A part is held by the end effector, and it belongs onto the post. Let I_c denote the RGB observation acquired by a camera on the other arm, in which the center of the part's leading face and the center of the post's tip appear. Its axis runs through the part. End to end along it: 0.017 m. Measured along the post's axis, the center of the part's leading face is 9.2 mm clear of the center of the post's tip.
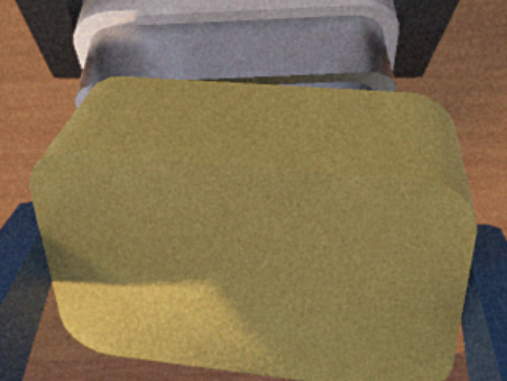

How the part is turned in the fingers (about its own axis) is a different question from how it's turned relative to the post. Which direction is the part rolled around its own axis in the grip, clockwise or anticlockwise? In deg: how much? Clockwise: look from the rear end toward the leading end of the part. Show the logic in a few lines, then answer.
Across its leading end, its midline runs from [97, 171] to [445, 201]
Square in the fingers, that would run from [97, 171] to [445, 201]
So it's rolled about 0°
Answer: 0°
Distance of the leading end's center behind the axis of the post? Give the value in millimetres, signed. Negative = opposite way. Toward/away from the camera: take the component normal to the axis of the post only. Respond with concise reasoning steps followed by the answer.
Leading end at [263, 185], post at [239, 144]
Gap along the axis ≈ 9.2 mm
Pushed straight on, it lands at [261, 135]
Its miss has a component of 8.8 px toward the viewer
Scale that way ≈ 3.95 px/mm
Offset = 8.8 / 3.95 = 2.2 mm
Answer: -2.2
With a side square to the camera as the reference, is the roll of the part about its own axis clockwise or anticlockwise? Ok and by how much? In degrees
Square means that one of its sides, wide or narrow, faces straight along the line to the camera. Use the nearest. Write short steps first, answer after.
Across its leading end, its midline runs from [97, 171] to [445, 201]
Square to the camera, that would run from [95, 147] to [438, 225]
So it's rolled about 10° anticlockwise
Answer: 10° anticlockwise
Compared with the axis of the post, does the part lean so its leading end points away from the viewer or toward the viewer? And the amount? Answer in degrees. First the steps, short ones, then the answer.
If it were straight, the part would be seen about 57° from end-on
It's seen about 41° from end-on
Its rear end leans 57 - 41 = 16° toward the viewer, so its leading end points away from the viewer
Answer: 16° away
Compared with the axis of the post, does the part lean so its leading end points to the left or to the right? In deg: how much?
10° right
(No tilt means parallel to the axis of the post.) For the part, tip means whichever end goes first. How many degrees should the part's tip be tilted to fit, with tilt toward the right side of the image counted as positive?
-10°
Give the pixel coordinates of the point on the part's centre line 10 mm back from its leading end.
[252, 235]
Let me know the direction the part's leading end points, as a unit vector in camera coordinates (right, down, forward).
[0.17, -0.46, 0.87]
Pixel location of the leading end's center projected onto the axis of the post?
[239, 194]
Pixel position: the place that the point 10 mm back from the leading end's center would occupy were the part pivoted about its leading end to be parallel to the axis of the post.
[265, 250]
